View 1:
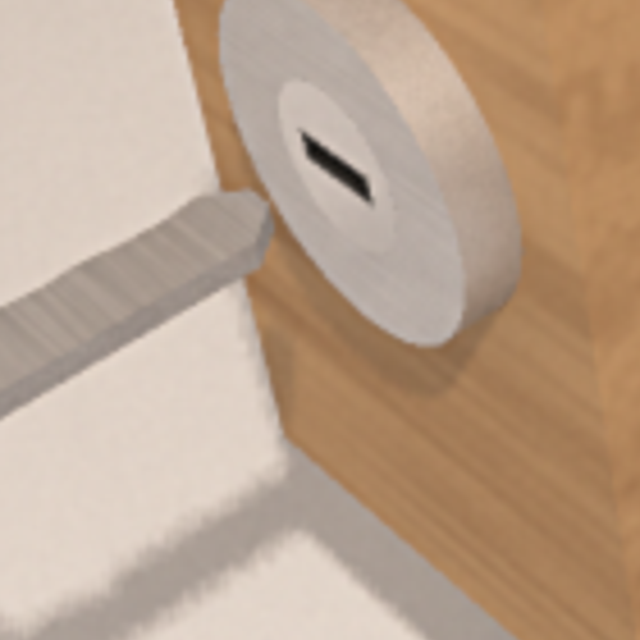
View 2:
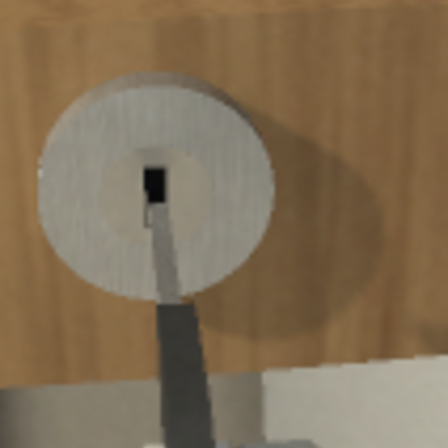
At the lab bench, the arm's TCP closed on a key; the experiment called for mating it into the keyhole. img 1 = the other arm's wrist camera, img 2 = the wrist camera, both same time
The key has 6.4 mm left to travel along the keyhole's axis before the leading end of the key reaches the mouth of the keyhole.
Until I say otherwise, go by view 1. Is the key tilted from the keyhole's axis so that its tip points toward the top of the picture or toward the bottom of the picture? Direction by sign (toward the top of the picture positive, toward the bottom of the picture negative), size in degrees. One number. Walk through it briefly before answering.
Tip at (262, 208)
20 mm back along its center line: (15, 351)
If it were straight, that would be at (16, 352)
The difference has a component of 0.6 px toward the top of the picture
At about 15.18 px/mm, that's 0.6 / 15.18 = 0.0 mm
Its rear end leans asin(0.0 / 20) = 0° that way
Answer: 0
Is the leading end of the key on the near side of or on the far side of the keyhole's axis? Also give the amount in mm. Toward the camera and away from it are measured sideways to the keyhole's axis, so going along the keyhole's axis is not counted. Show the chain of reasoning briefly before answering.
View 1: tip at (262, 208), keyhole at (337, 167)
View 2: tip at (158, 221), keyhole at (156, 197)
Let g be the gap along the axis, d the offset away from view 1's camera, and s the offset downward in view 1
s ≈ -0.1 mm
In view 1 it looks 5.9 mm out along the axis: 0.93 g + 0.38 d = 5.9
In view 2 it looks -0.1 mm across the axis (right is positive): 0.6 d + 0.8 s = -0.1
Solving: g = 6.4 mm, d = 0.0 mm
Answer: 0.0 mm
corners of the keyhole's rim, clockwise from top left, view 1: (300, 127), (368, 177), (374, 207), (307, 157)
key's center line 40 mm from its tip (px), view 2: (183, 438)
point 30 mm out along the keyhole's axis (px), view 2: (173, 334)
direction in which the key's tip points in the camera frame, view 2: [0.00, -0.44, 0.90]
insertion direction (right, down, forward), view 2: [0.00, -0.44, 0.90]
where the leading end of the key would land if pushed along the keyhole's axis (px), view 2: (155, 197)
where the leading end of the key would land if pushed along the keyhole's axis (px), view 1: (336, 165)
